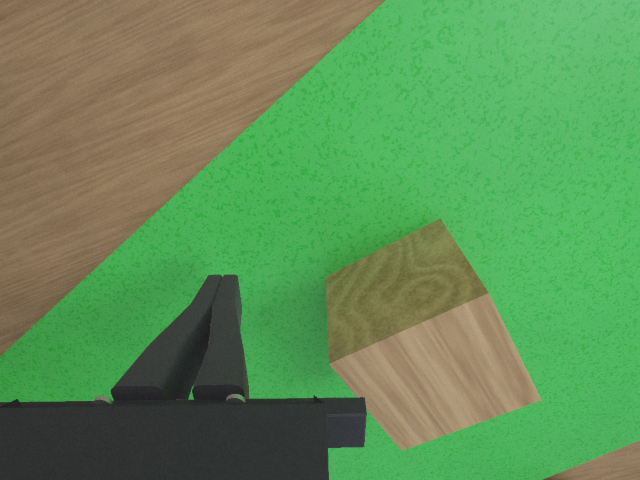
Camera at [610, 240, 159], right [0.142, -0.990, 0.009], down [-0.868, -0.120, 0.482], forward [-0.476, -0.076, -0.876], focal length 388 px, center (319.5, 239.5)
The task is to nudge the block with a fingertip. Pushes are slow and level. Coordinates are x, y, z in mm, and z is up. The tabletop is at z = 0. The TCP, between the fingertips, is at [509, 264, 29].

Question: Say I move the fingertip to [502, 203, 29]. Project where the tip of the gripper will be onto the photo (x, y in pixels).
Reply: [366, 321]

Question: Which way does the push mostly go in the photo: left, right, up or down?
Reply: right

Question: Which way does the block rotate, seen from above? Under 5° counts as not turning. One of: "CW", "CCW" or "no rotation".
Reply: no rotation
